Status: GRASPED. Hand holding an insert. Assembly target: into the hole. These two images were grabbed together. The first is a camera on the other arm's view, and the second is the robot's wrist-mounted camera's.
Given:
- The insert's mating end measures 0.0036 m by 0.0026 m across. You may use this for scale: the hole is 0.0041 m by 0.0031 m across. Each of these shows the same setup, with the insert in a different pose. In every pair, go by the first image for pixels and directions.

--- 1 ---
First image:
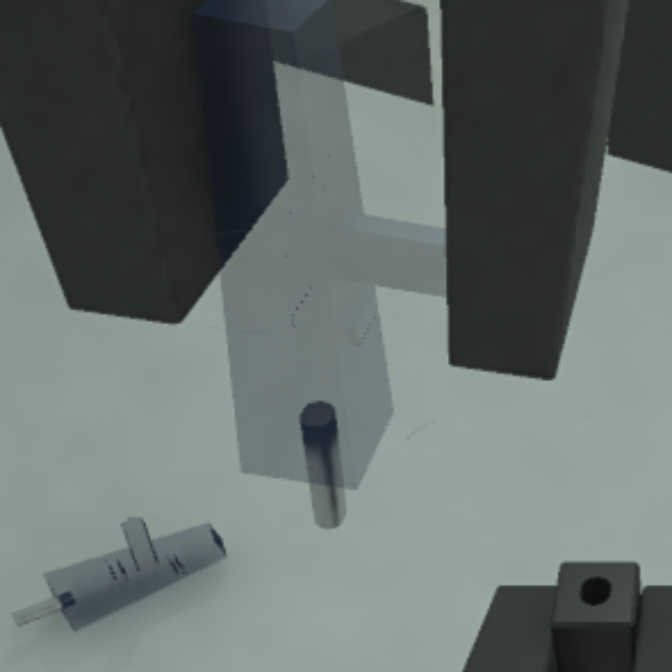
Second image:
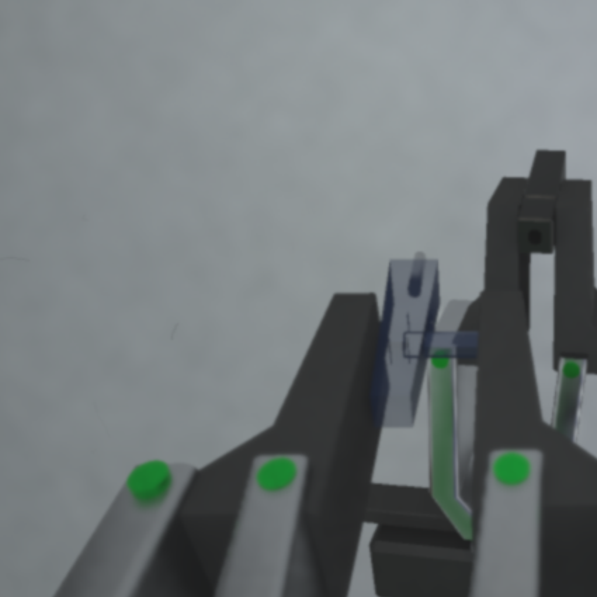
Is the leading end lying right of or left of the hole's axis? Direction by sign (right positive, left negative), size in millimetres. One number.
-22.9
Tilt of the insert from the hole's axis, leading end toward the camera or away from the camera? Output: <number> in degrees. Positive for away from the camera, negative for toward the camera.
3
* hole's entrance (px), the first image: (595, 590)

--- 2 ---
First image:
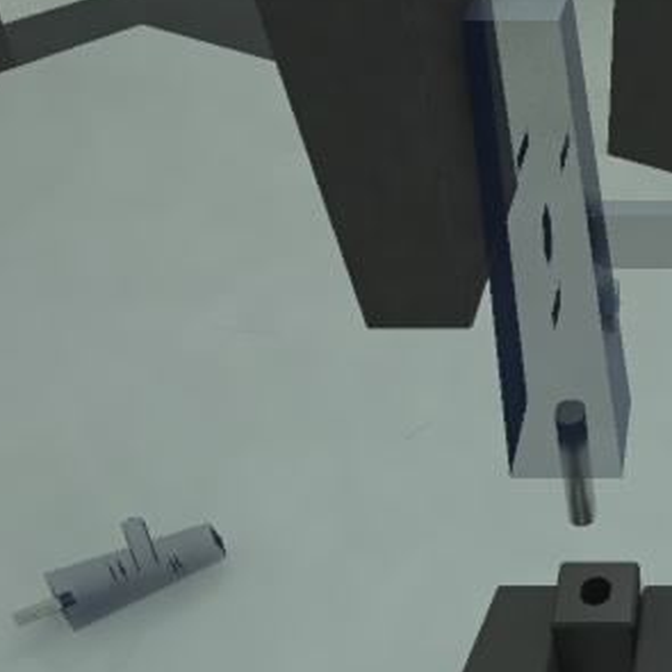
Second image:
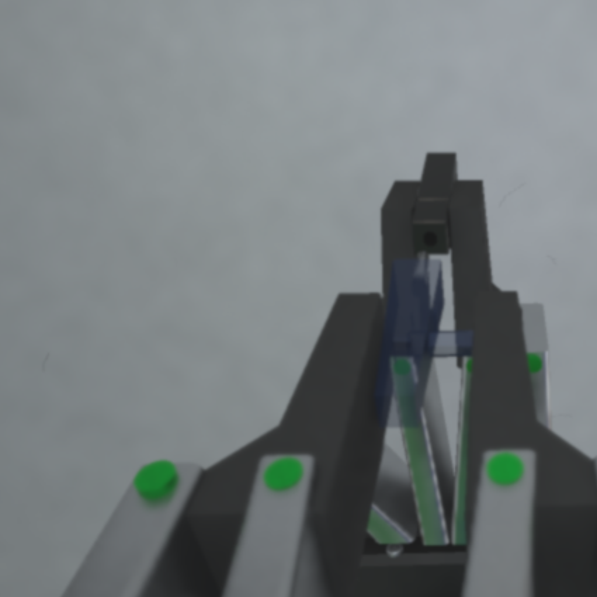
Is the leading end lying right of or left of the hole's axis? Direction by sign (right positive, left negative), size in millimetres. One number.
-0.3
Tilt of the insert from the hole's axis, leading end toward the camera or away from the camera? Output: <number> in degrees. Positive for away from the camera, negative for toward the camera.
0
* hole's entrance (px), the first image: (595, 590)

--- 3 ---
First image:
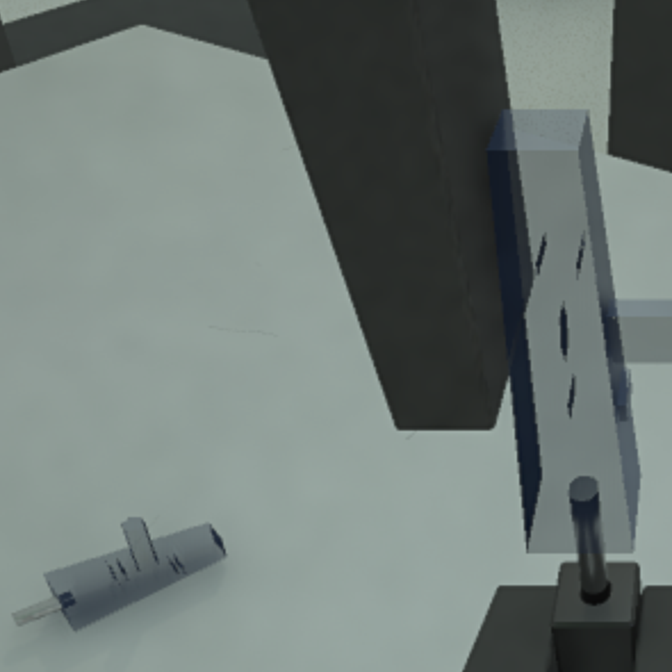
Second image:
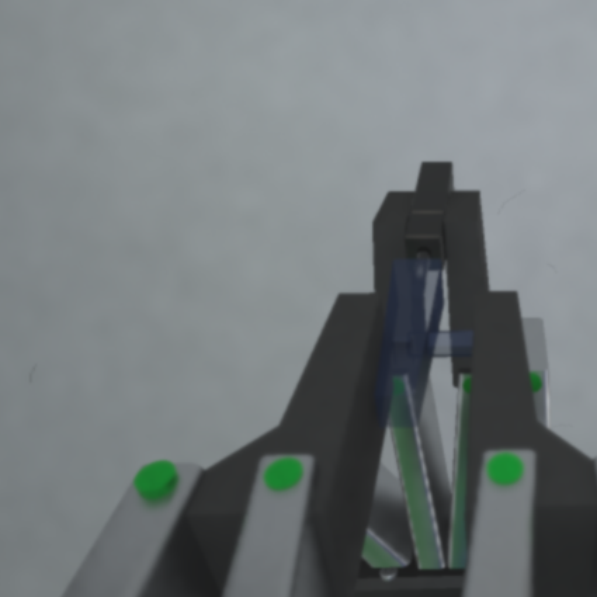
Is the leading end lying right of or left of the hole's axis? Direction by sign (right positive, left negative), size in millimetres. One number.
0.0
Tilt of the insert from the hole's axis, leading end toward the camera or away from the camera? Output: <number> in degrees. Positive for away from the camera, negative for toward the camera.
0
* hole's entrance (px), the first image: (595, 590)

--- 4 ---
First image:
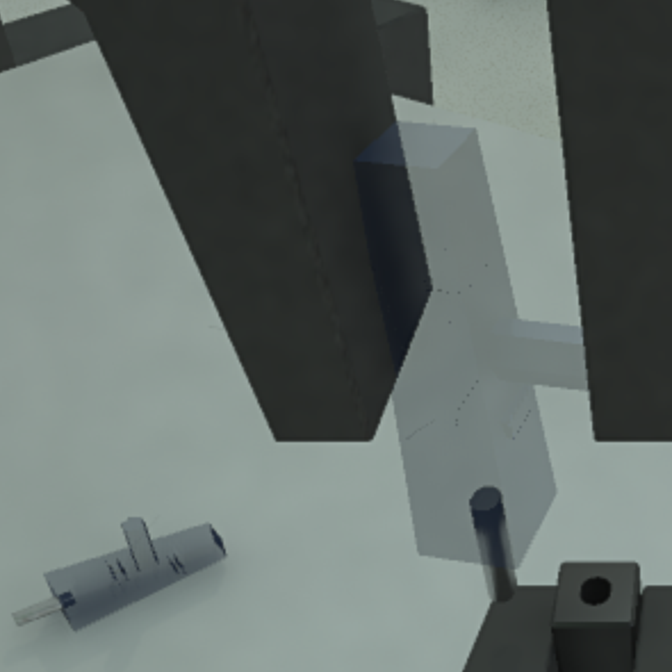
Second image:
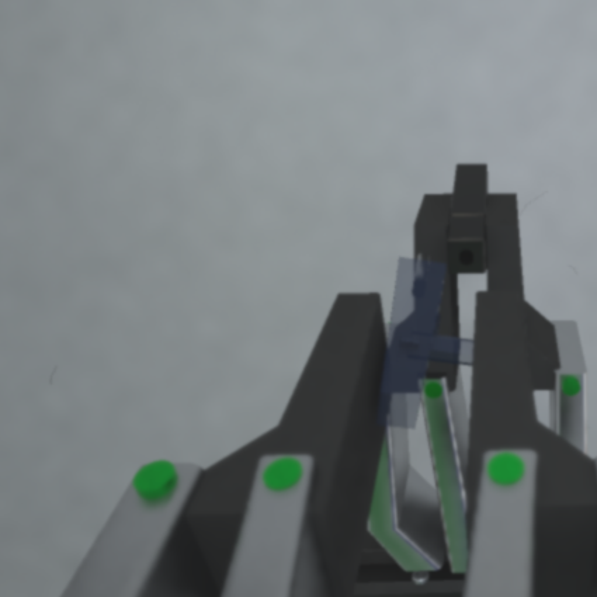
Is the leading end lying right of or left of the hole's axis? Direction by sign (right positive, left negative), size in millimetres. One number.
-9.1
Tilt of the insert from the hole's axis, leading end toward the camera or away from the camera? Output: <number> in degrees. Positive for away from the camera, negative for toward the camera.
0
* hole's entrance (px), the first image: (595, 590)
